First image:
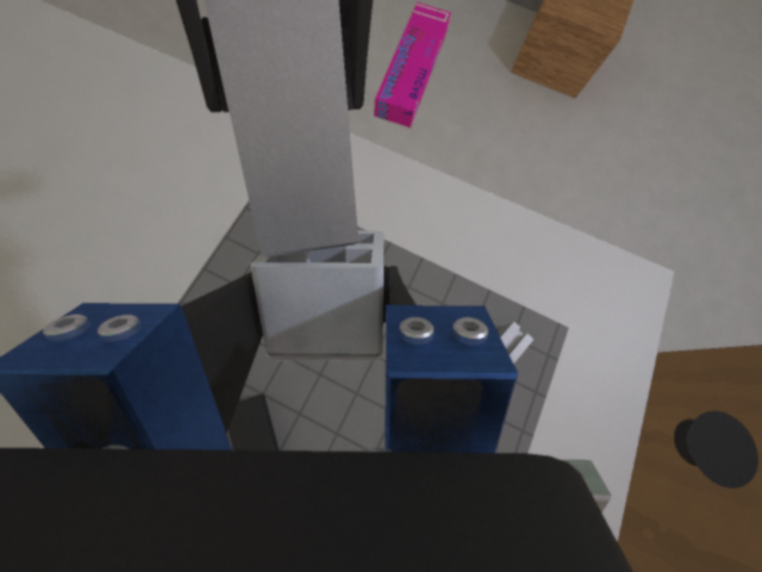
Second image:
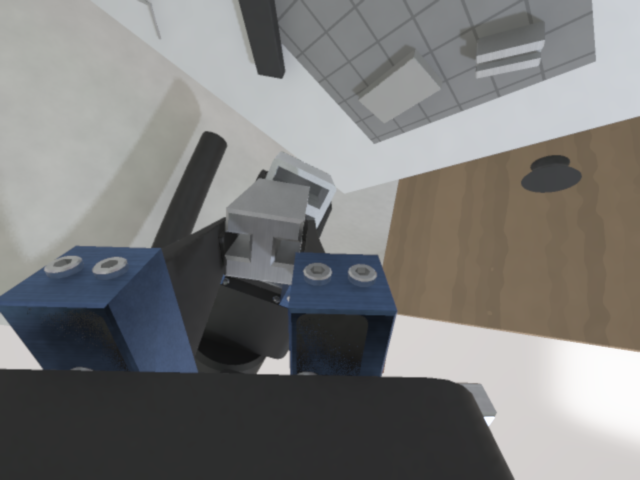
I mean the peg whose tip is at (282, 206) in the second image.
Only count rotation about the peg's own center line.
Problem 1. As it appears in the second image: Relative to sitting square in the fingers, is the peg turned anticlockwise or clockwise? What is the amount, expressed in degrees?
7.2 degrees clockwise
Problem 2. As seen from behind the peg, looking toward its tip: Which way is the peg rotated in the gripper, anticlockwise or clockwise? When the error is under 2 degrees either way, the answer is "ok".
Clockwise
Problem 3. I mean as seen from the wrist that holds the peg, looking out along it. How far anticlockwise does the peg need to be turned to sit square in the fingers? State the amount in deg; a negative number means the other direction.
7.2
